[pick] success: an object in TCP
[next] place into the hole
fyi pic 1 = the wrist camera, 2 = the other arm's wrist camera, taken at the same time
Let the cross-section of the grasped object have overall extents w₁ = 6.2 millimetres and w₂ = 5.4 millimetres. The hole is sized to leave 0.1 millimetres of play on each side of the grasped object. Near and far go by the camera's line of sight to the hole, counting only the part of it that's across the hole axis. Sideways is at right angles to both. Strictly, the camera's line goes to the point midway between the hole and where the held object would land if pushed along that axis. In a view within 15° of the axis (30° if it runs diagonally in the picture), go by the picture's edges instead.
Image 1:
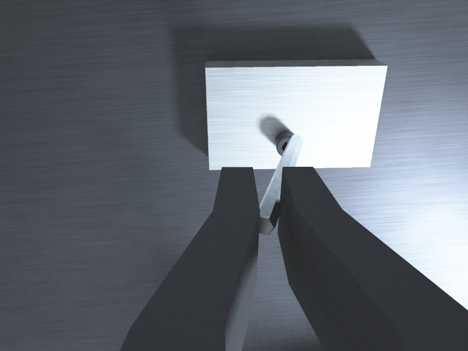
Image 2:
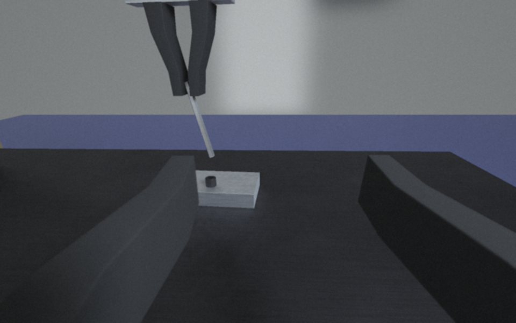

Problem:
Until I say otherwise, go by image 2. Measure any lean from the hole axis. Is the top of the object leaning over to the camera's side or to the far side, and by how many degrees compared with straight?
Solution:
To the far side, 10 degrees.

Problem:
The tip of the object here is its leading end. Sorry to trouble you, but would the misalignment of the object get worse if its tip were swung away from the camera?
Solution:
No

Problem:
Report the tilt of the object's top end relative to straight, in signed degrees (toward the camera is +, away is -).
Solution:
-10°

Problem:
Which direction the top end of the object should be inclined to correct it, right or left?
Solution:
It should be inclined to the right.

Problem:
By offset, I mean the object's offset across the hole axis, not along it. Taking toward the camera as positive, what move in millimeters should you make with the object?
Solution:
10.5 mm

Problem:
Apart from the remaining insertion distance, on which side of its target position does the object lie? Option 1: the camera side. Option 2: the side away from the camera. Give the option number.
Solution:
2

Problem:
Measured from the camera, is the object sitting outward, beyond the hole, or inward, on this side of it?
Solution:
Outward

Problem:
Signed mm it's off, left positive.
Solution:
-3.2 mm
